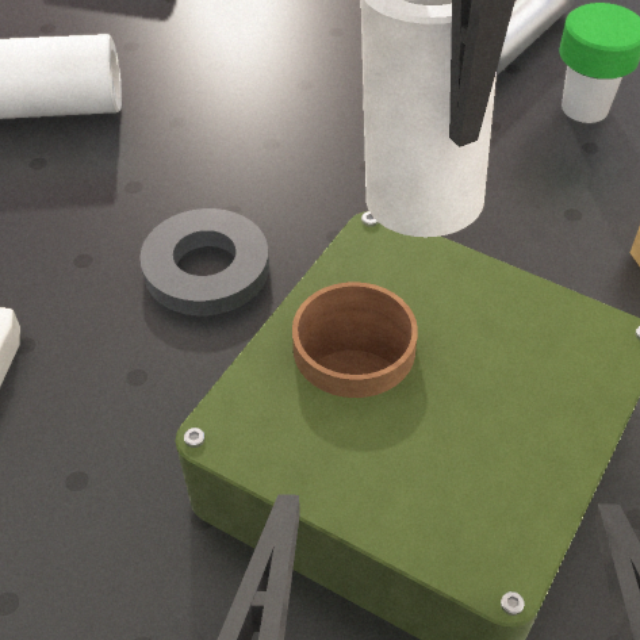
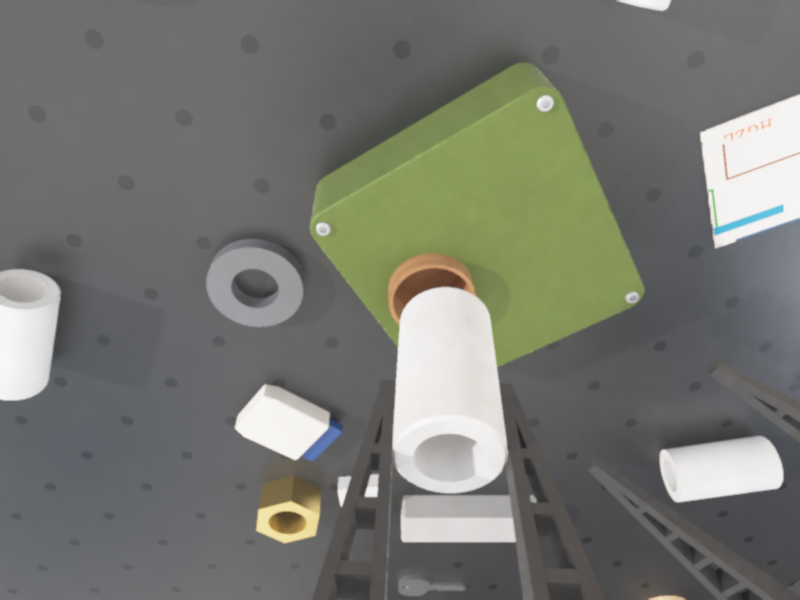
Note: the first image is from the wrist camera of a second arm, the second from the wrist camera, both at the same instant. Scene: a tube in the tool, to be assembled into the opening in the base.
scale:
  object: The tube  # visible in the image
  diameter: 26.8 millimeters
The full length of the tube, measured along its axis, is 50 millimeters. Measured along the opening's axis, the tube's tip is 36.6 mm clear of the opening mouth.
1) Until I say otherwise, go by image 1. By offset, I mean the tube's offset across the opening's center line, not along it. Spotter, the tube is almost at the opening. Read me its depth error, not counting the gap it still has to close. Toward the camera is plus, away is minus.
-9.7 mm

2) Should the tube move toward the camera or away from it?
toward

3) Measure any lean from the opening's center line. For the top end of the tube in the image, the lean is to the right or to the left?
left

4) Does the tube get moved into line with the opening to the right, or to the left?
left

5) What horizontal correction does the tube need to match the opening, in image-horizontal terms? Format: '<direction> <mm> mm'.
left 14.4 mm

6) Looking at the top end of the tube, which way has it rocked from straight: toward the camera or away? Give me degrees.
Away from the camera, 4°

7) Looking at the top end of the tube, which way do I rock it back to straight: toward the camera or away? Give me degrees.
Toward the camera, 4°
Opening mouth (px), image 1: (355, 328)
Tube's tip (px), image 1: (424, 197)
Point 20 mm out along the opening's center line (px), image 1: (356, 275)
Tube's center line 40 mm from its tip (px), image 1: (430, 34)
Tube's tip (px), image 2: (445, 324)
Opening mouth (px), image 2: (432, 301)
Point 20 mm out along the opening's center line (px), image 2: (437, 335)
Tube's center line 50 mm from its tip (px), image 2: (449, 456)
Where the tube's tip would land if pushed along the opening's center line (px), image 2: (433, 260)
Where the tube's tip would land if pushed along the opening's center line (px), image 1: (413, 303)

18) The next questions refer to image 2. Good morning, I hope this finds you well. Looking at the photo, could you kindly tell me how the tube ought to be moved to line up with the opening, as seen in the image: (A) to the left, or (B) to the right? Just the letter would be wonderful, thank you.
A
